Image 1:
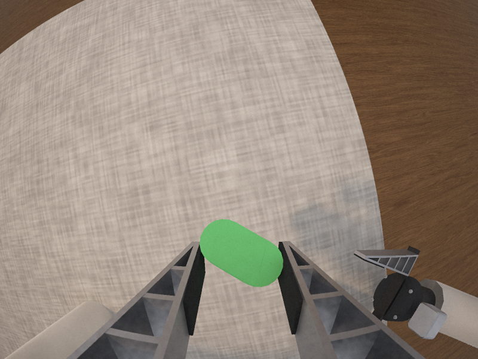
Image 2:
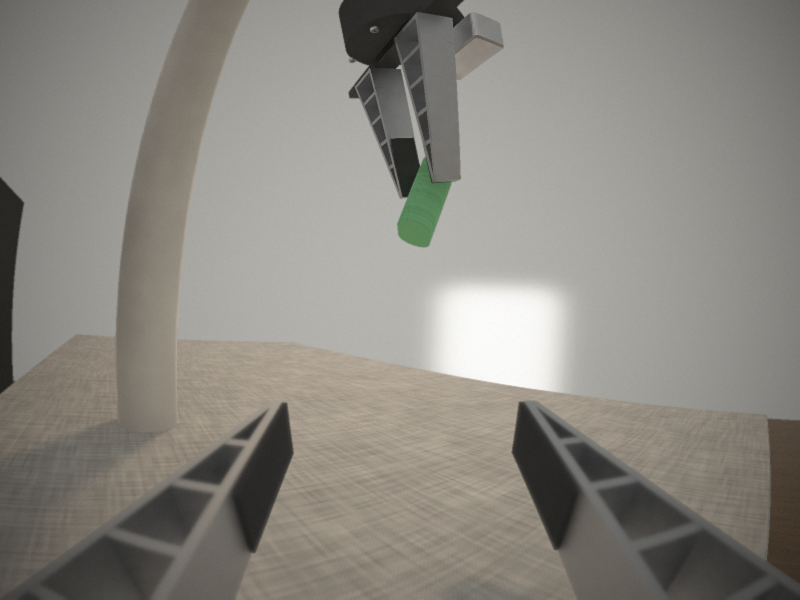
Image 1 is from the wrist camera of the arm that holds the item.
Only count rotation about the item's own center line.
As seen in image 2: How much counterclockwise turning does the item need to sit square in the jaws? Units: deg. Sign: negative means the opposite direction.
-31

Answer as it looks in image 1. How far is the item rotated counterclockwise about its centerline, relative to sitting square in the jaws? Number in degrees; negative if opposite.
-31

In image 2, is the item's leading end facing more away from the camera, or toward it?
Toward
